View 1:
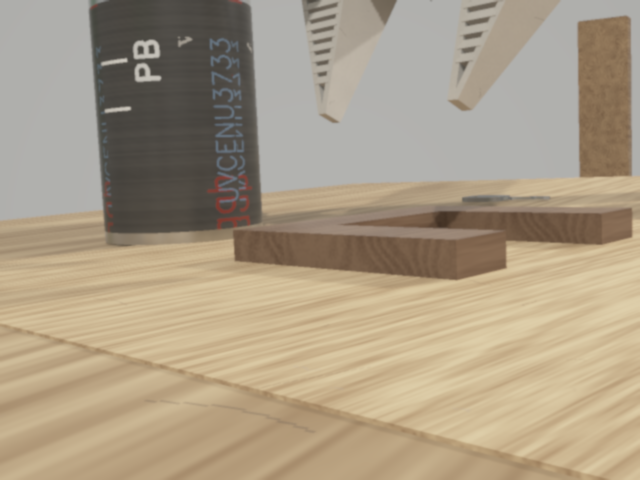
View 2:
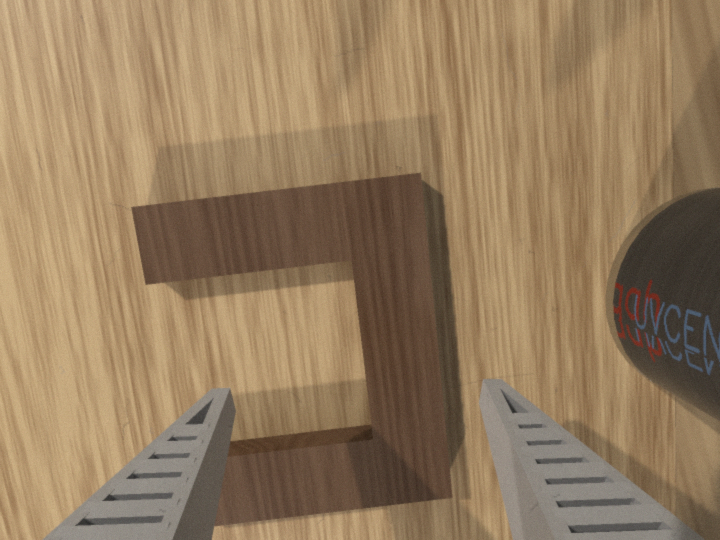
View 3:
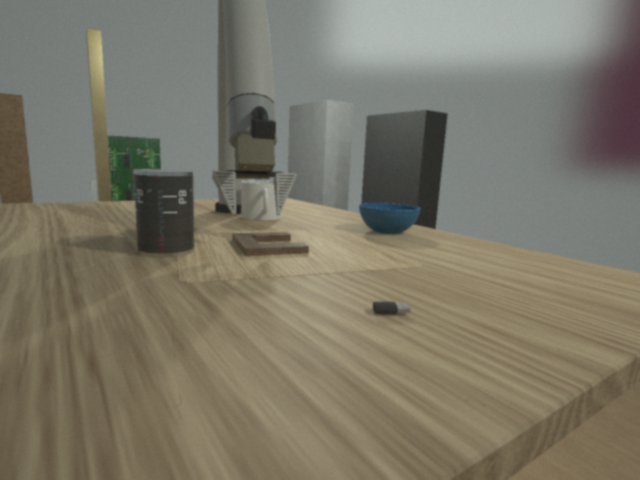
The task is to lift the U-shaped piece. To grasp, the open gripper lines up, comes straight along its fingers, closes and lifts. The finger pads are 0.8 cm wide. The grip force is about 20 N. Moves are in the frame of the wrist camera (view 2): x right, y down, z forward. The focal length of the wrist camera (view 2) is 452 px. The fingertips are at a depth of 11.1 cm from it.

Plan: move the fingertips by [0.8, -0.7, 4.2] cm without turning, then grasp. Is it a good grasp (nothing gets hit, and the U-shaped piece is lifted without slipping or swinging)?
Yes.

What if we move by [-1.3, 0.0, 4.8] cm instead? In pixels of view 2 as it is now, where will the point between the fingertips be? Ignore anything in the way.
[320, 357]

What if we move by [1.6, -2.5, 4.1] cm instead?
[405, 286]

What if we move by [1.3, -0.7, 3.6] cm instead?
[399, 343]

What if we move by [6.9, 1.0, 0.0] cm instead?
[639, 435]

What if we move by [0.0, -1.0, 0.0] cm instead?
[357, 355]
